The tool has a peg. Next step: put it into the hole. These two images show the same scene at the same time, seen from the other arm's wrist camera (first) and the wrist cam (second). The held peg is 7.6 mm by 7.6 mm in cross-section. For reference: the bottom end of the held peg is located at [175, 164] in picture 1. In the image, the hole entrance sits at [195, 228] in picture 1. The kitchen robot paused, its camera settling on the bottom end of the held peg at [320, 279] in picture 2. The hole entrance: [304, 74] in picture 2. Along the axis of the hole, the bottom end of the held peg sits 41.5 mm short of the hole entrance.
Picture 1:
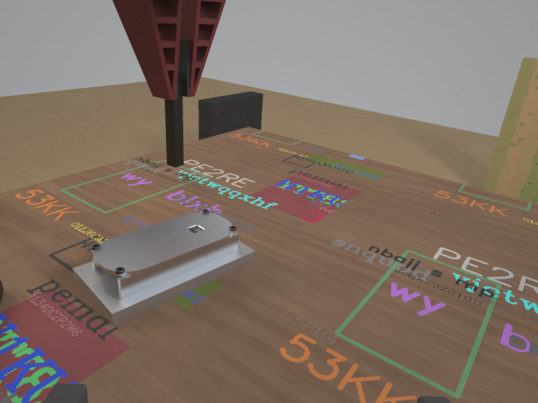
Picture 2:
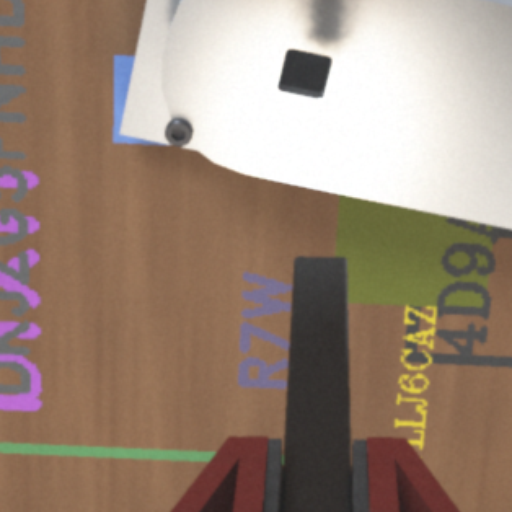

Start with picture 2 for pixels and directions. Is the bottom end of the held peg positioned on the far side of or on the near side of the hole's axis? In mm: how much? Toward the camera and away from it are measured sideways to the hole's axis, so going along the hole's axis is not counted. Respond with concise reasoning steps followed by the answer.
Picture 2: leading end at [320, 279], hole at [304, 74]
Picture 1: leading end at [175, 164], hole at [195, 228]
Let g be the gap along the axis, d the offset away from picture 2's camera, and s the offset to the right in picture 2
s ≈ 3.4 mm
In picture 2 it looks 29.0 mm out along the axis: 0.4 g + 0.92 d - 0.02 s = 29.0
In picture 1 it looks 39.7 mm out along the axis: 0.87 g + 0.34 d - 0.35 s = 39.7
Solving: g = 41.7 mm, d = 13.4 mm
Answer: Far side, 13.4 mm
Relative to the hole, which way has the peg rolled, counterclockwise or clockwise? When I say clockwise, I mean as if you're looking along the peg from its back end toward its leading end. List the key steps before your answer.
Across its leading end, its midline runs from [293, 279] to [347, 280]
Matched to the hole, that would run from [294, 274] to [346, 285]
So it's rolled about 12° counterclockwise
Answer: Counterclockwise
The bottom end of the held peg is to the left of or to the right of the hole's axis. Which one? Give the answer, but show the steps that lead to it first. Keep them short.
Leading end at [320, 279], hole at [304, 74]
Gap along the axis ≈ 41.5 mm
Pushed straight in, it lands at [322, 146]
Its miss has a component of 19.8 px right
Scale that way ≈ 5.78 px/mm
Offset = 19.8 / 5.78 = 3.4 mm
Answer: Right
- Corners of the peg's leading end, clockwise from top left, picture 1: [166, 164], [175, 161], [184, 164], [175, 167]
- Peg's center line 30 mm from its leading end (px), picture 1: [174, 116]
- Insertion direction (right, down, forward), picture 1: [-0.07, 0.90, 0.42]
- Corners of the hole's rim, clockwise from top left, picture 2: [287, 48], [333, 58], [322, 100], [276, 90]
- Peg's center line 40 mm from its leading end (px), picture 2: [316, 481]
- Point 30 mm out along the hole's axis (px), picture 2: [300, 155]
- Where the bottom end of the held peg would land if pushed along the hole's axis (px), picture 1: [176, 224]
